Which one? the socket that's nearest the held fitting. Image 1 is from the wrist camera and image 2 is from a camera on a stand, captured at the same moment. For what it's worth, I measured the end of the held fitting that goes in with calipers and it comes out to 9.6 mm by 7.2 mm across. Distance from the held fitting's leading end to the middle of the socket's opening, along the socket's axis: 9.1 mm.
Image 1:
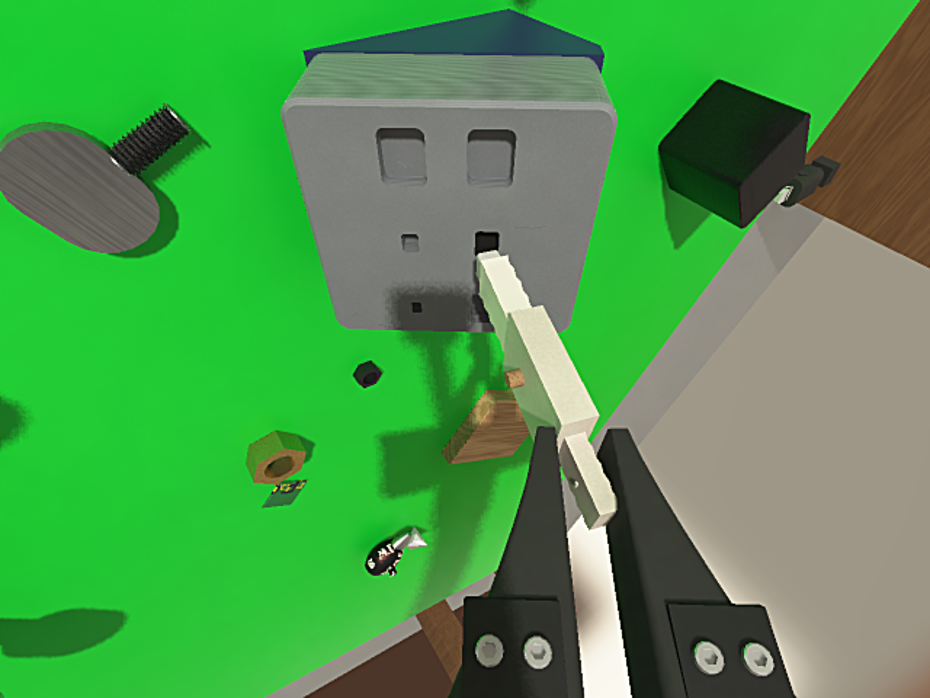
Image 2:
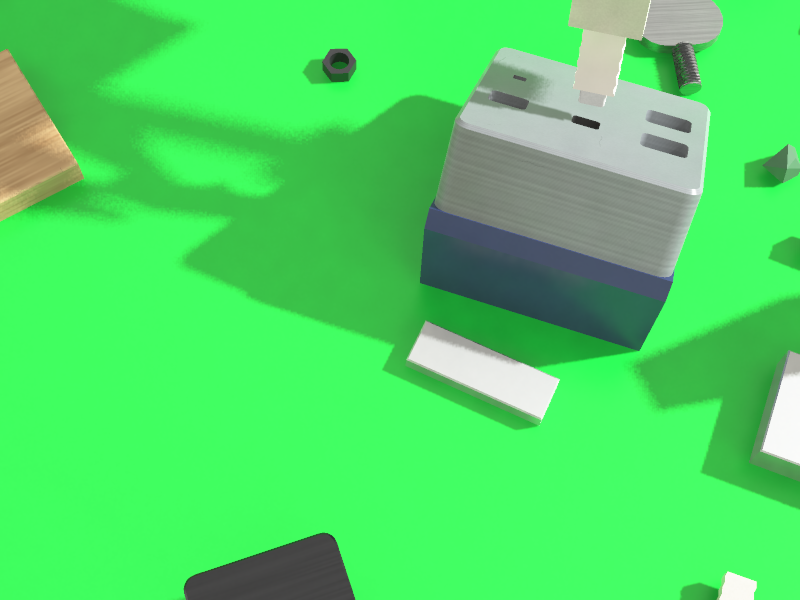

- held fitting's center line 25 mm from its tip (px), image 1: (512, 319)
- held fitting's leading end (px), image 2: (592, 99)
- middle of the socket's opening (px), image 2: (585, 122)
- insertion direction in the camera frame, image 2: [-0.20, 0.83, 0.51]

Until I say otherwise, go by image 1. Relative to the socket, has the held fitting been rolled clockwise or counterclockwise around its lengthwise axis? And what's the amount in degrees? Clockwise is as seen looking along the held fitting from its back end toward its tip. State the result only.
0°
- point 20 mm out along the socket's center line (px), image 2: (601, 72)
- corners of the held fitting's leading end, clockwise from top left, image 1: (477, 253), (497, 249), (495, 270), (476, 274)

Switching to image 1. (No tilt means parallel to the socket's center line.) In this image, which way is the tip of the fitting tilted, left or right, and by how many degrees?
Left, 18 degrees

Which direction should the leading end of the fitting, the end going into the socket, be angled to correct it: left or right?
right
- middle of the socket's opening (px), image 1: (486, 244)
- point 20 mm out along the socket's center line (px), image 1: (487, 284)
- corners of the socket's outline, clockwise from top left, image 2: (573, 114), (600, 122), (598, 130), (570, 122)

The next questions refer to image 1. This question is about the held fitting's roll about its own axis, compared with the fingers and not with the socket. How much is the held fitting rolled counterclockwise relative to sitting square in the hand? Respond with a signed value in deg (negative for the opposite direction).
-1

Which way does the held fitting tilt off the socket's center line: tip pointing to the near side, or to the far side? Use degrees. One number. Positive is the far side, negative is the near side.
-6

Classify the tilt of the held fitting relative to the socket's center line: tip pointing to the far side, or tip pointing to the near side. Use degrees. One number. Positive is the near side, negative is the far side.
6
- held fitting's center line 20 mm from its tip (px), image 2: (601, 55)

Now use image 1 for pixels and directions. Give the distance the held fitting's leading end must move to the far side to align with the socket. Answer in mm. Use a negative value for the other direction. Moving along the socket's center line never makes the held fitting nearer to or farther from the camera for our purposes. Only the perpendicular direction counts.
-0.2
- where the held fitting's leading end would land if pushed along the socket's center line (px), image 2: (585, 122)
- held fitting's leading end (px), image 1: (486, 262)
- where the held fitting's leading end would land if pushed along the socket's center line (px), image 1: (486, 245)

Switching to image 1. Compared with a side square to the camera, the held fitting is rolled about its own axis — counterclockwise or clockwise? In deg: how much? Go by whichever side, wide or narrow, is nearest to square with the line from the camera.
20° clockwise
